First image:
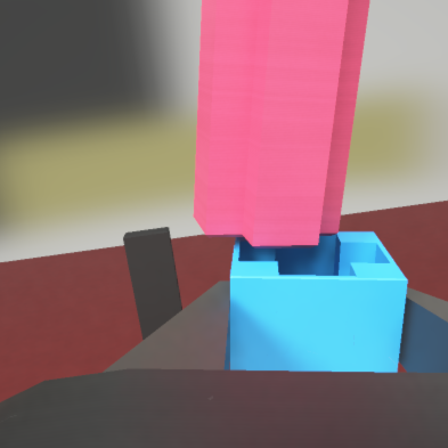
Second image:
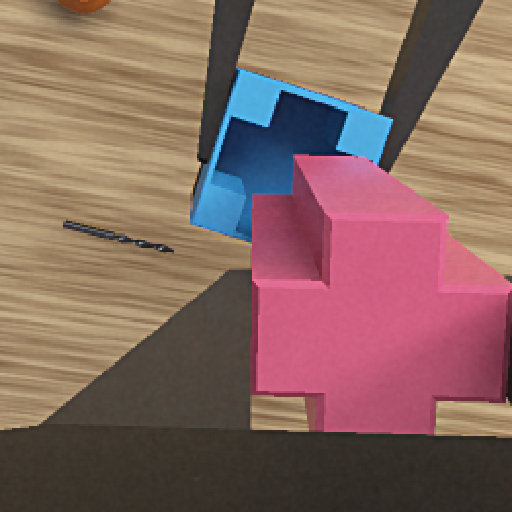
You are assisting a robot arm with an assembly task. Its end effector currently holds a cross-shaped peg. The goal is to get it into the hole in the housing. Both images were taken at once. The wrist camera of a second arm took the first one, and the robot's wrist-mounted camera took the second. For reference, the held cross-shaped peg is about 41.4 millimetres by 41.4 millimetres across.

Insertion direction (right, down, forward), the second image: [-0.02, -0.21, 0.98]
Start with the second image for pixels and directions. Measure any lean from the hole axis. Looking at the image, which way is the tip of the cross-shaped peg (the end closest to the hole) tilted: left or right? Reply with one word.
right
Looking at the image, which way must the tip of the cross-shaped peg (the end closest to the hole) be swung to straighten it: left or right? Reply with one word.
left
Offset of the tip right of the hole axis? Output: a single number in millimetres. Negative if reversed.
9.5
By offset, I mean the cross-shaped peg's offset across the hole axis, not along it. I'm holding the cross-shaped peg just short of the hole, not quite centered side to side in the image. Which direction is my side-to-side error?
Rightward.
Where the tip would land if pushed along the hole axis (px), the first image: (263, 239)
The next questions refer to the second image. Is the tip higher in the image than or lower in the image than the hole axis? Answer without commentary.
Lower
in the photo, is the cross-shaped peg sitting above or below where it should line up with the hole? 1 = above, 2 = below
2
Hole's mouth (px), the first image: (310, 251)
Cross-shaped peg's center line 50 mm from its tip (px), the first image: (278, 56)
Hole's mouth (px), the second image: (291, 172)
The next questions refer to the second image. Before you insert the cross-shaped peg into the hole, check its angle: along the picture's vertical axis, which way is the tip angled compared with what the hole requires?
Down
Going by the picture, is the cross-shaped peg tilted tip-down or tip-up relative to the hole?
tip-down
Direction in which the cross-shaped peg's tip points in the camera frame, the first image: [-0.06, 0.92, 0.38]
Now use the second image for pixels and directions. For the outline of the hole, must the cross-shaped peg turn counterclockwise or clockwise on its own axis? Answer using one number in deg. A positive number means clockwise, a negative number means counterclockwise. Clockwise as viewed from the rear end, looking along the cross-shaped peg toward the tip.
16
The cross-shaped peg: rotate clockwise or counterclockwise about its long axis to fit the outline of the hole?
Clockwise
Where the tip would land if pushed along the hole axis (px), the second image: (323, 226)
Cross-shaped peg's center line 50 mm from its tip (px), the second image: (339, 258)
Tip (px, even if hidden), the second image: (325, 228)
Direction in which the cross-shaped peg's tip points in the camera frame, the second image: [0.03, -0.18, 0.98]
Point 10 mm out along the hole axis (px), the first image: (312, 218)
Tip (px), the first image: (263, 228)
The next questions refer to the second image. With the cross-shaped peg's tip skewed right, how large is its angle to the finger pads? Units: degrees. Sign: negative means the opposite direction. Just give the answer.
0
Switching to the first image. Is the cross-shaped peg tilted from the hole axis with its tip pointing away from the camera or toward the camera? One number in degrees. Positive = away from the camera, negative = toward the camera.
1
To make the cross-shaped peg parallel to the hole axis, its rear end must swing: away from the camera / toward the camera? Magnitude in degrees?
Away, 1°
